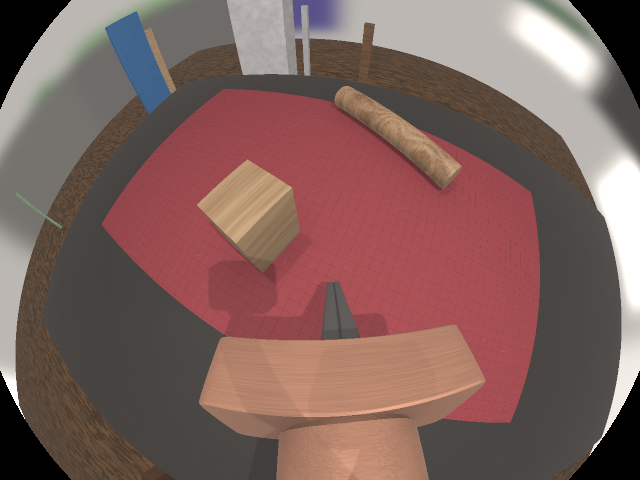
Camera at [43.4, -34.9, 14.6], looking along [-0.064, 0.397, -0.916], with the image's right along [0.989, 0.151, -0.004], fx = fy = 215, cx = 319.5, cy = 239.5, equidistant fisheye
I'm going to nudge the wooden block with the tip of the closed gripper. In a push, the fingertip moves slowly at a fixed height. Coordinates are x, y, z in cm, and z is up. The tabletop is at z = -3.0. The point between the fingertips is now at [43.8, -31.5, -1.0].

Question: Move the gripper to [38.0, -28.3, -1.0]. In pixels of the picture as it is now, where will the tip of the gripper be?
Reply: [267, 234]

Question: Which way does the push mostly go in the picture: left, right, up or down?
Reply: left

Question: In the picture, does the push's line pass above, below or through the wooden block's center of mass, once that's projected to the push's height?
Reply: Through it

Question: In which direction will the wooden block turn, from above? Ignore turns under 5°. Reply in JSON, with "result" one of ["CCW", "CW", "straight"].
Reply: {"result": "straight"}

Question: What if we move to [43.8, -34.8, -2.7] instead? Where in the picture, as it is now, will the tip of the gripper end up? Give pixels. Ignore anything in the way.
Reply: [325, 328]

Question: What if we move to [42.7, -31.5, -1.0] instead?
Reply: [317, 282]

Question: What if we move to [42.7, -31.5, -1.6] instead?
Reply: [318, 284]
